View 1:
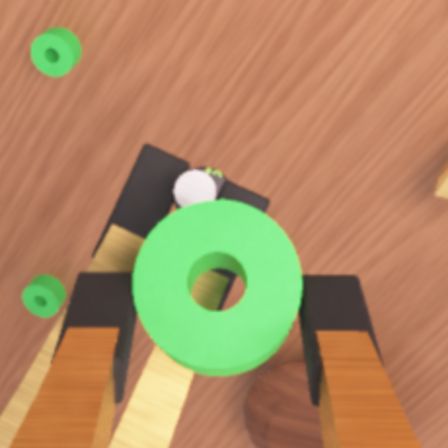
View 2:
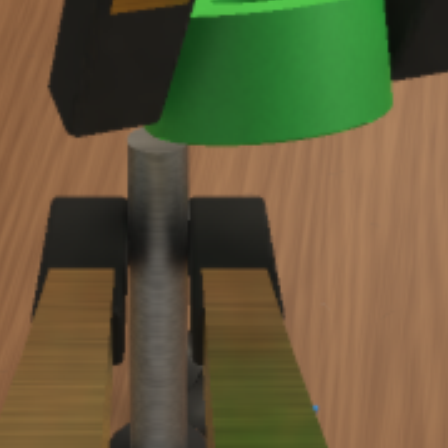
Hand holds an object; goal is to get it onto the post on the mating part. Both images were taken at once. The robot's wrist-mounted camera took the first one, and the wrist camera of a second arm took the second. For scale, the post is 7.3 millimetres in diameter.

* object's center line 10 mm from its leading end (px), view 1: [217, 284]
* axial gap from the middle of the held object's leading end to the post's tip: 10 mm
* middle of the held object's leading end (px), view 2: [267, 115]

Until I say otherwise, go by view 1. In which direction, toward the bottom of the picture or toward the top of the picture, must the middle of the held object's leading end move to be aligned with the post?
up

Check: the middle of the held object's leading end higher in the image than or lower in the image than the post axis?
lower
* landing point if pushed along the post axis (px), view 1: [219, 290]
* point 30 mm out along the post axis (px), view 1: [186, 185]
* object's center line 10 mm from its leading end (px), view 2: [257, 19]
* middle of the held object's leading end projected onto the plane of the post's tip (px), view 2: [264, 198]

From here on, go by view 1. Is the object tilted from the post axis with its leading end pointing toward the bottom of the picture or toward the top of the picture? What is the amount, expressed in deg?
down, 15°

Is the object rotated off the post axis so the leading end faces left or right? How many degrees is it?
0°
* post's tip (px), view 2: [158, 139]
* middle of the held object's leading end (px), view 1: [218, 295]
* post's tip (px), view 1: [195, 191]
